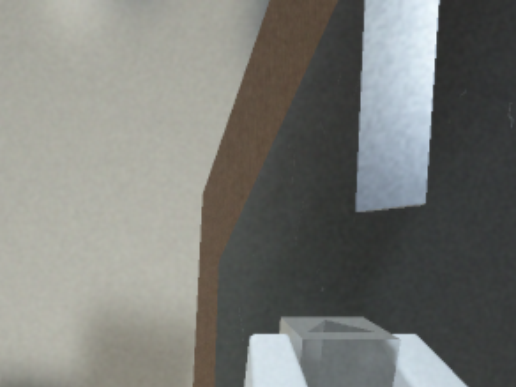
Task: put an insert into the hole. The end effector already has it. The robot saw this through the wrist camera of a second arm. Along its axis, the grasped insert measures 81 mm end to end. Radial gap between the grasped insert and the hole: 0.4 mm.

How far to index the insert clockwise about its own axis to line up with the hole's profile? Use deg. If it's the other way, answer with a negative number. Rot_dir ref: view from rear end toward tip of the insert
-28

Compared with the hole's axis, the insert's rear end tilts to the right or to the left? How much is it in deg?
5° left

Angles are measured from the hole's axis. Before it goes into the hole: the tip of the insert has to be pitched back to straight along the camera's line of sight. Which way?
Away from the lens

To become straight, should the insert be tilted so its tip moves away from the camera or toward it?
It should be tilted so its tip moves away from the camera.
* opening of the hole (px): (335, 327)
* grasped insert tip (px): (391, 212)
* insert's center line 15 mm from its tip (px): (397, 95)
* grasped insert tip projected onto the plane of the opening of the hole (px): (373, 329)
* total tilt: 13°
